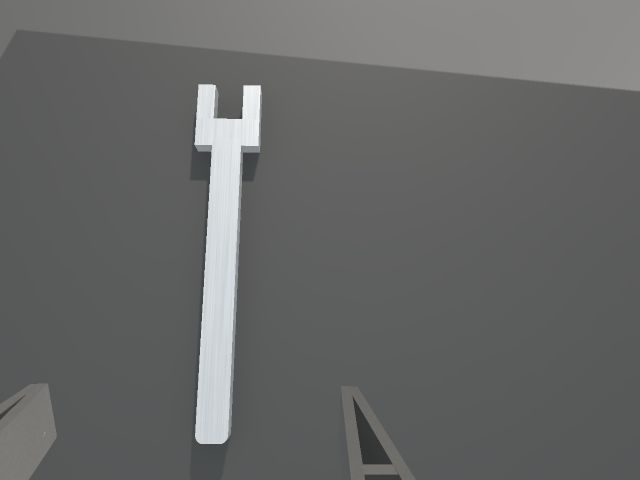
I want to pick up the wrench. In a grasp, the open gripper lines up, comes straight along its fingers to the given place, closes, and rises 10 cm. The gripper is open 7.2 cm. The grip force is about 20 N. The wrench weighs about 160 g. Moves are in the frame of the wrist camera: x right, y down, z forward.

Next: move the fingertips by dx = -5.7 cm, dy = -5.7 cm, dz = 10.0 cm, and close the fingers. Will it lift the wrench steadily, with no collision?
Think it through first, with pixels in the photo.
Open fingertips: (49, 207) and (207, 210)
Their height above the table: 0.7 cm
Way in: a finger hits the wrench at (207, 229).
Answer: No

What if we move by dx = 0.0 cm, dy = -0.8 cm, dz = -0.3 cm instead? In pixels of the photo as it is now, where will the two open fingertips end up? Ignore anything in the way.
(45, 383) and (340, 385)

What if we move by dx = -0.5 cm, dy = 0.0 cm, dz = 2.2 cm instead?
(76, 384) and (319, 386)

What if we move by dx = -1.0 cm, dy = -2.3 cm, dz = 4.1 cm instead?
(91, 297) and (305, 300)

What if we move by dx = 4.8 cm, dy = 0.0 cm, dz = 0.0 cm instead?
(246, 410) and (530, 412)

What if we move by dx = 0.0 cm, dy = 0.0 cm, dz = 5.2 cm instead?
(132, 359) and (333, 361)

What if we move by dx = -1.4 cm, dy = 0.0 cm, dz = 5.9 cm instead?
(100, 355) and (295, 357)
